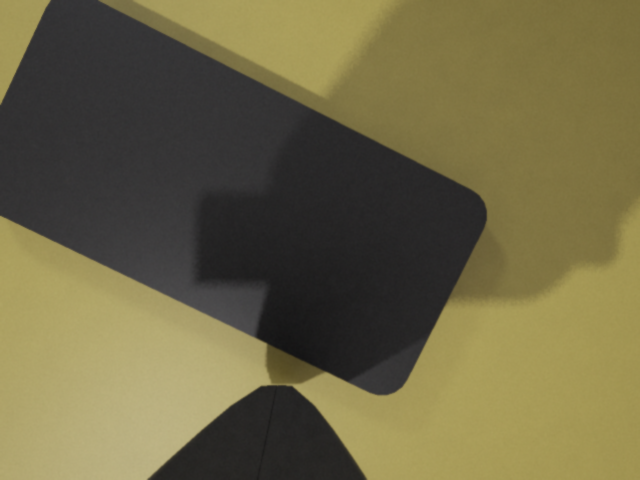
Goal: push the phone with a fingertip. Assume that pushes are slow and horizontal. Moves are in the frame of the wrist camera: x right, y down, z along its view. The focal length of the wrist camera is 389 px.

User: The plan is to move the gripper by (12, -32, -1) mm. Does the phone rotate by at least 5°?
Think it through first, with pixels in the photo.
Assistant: The push goes from (277, 391) to (317, 285).
In the photo, it goes mostly up.
The center of mass is at (234, 200).
The push's line passes right of the center of mass.
Pushing up, right of the center of mass, turns it counterclockwise.
Answer: Yes
